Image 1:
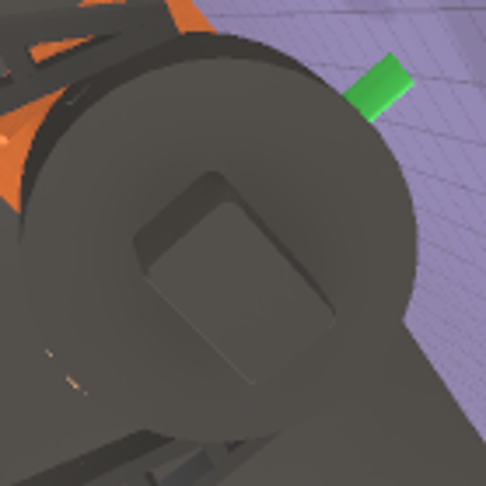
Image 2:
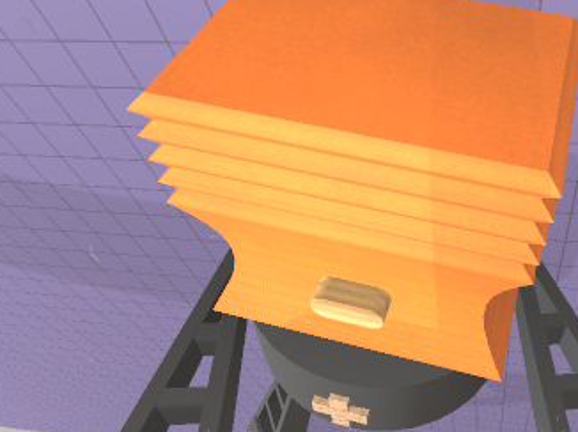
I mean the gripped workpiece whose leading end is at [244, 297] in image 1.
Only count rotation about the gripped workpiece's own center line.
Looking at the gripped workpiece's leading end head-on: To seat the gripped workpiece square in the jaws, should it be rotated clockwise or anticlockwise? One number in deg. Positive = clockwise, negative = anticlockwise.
+18

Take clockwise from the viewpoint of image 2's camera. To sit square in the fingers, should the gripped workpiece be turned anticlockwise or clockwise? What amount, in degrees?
Anticlockwise, 18°

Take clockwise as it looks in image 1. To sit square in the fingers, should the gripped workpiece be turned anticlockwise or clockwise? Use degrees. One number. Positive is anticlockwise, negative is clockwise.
-18

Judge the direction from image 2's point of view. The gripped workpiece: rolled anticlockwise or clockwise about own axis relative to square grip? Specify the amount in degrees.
Clockwise, 18°

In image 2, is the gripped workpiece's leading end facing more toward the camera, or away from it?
Away
